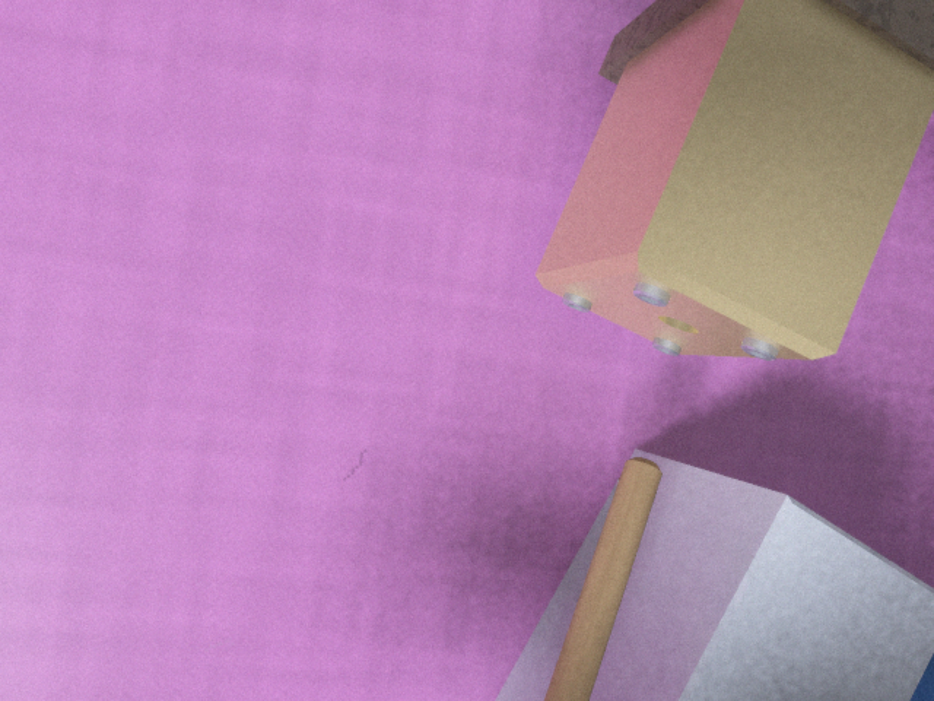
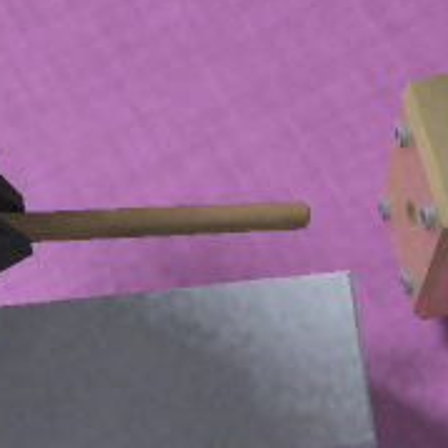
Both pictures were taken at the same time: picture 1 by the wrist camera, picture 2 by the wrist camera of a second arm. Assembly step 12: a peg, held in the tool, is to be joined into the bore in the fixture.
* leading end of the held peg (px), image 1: [645, 462]
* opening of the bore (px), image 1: [678, 324]
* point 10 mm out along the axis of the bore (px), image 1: [647, 399]
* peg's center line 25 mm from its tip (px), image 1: [572, 682]
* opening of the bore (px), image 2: [411, 214]
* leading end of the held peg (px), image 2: [307, 214]
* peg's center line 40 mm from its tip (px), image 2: [44, 226]
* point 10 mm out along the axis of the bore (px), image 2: [350, 227]
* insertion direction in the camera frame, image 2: [0.98, -0.22, 0.04]
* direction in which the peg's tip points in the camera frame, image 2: [0.96, -0.09, 0.25]
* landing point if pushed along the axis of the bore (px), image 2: [417, 191]
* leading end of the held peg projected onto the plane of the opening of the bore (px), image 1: [703, 322]
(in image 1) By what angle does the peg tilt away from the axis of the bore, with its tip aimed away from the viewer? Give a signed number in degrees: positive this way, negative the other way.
13.9
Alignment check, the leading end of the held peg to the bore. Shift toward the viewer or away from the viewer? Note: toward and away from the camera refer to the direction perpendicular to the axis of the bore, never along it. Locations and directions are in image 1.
away
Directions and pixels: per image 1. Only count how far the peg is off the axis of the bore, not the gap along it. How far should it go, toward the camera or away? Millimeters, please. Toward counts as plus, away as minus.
-6.2 mm
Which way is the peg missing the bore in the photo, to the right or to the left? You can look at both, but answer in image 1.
It's missing it to the right.
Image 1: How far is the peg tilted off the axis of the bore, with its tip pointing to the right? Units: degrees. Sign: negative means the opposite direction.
-3.7
